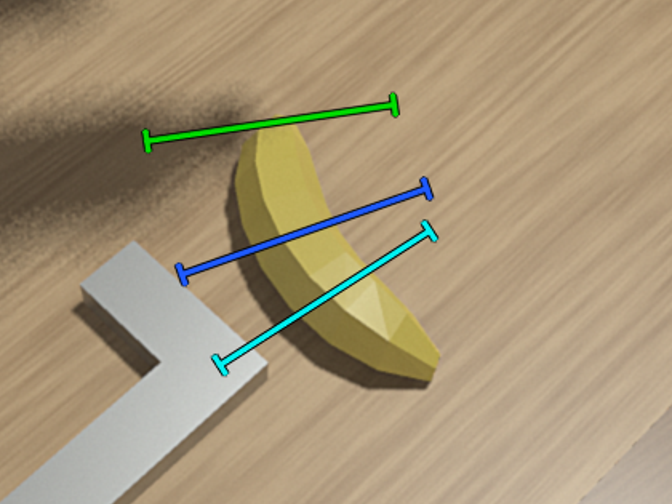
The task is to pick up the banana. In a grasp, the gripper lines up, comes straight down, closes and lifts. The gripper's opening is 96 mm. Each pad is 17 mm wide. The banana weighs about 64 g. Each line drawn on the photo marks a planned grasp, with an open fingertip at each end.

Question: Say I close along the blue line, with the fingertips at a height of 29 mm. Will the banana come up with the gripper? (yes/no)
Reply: no
